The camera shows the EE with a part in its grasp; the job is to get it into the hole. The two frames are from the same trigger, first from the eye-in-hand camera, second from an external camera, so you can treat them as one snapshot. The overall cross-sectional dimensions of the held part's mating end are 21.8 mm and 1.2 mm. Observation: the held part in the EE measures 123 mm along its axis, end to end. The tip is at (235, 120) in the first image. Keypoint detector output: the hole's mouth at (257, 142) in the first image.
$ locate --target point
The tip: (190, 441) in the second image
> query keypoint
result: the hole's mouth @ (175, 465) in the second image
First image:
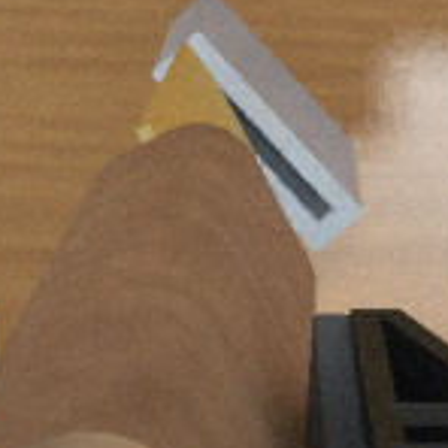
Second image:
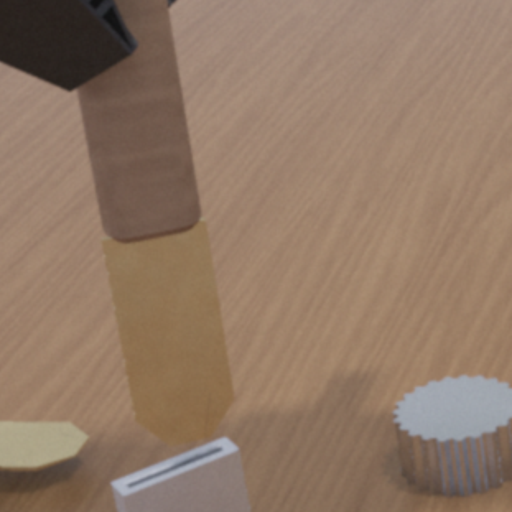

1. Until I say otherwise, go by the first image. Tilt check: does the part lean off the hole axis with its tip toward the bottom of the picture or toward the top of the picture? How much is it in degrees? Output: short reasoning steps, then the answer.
Tip at (235, 120)
50 mm back along its center line: (204, 240)
If it were straight, that would be at (217, 250)
The difference has a component of 9.6 px toward the top of the picture
At about 11.59 px/mm, that's 9.6 / 11.59 = 0.8 mm
Its rear end leans asin(0.8 / 50) = 1° that way, so its tip points toward the bottom of the picture
Answer: down, 1°

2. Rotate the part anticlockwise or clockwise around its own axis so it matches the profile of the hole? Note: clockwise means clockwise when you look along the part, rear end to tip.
anticlockwise

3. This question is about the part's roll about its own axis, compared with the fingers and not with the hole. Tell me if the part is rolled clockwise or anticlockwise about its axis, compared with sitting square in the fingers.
anticlockwise

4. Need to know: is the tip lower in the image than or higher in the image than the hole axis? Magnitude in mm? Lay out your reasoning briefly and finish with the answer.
Tip at (235, 120), hole at (257, 142)
Gap along the axis ≈ 4.7 mm
Pushed straight in, it lands at (236, 111)
Its miss has a component of 30.9 px toward the top of the picture
Scale that way ≈ 8.69 px/mm
Offset = 30.9 / 8.69 = 3.6 mm
Answer: higher, 3.6 mm

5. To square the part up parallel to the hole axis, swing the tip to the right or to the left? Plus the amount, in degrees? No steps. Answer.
left, 1°

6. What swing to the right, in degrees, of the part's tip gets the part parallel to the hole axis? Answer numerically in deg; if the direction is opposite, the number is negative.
-1

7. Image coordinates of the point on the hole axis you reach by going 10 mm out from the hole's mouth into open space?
(256, 163)

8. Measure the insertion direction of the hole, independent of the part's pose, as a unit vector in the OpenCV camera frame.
[0.07, -0.18, 0.98]

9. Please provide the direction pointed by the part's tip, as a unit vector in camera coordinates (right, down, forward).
[0.10, -0.17, 0.98]

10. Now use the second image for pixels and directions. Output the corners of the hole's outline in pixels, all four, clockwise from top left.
(125, 483), (220, 445), (224, 449), (129, 487)

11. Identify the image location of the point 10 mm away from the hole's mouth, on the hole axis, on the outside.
(167, 426)

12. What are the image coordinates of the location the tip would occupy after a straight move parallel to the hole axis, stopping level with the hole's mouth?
(194, 459)
